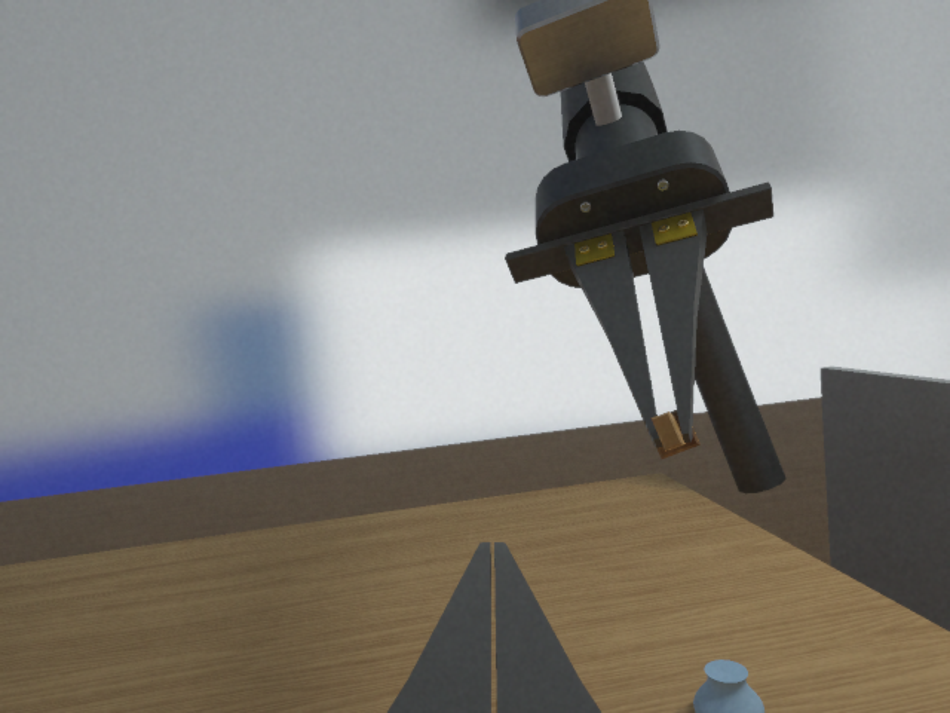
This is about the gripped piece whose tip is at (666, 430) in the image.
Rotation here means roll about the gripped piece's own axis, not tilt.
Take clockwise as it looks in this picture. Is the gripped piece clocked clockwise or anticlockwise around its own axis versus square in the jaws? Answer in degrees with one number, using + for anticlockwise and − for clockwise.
11.1
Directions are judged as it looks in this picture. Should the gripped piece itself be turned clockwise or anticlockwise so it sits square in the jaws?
clockwise
